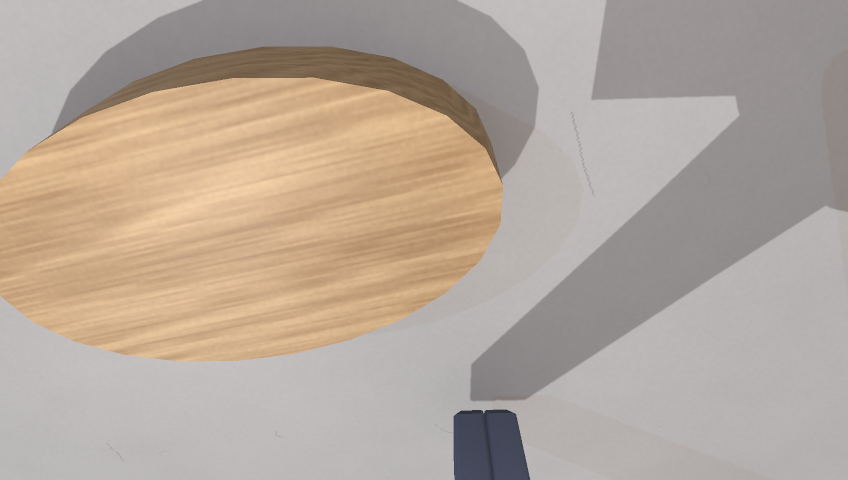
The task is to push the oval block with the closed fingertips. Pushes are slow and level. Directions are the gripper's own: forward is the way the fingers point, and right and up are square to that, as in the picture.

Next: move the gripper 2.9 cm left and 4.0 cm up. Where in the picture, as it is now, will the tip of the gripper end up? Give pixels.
[309, 272]

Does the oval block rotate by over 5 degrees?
No

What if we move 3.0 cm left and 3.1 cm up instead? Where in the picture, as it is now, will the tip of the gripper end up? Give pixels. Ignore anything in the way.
[316, 314]
